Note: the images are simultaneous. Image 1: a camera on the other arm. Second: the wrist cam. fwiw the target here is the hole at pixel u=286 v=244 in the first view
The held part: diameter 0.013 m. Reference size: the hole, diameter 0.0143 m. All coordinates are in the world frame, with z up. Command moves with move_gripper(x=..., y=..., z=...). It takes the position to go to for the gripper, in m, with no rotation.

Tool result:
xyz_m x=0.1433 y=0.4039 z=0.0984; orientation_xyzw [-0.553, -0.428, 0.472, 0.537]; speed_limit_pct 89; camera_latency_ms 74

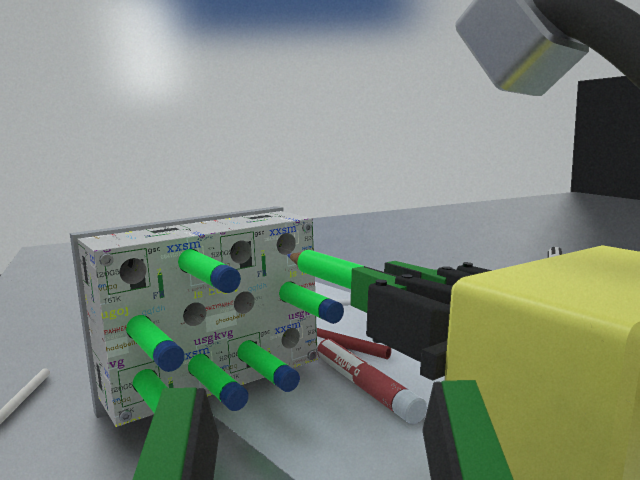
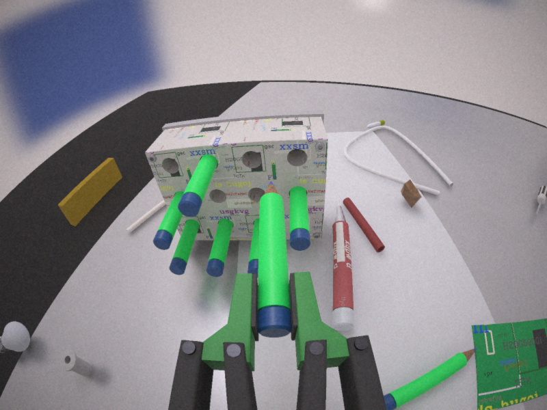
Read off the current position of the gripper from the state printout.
x=0.1433 y=0.4039 z=0.0984

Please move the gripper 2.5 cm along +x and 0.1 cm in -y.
move_gripper(x=0.1683, y=0.4029, z=0.0984)
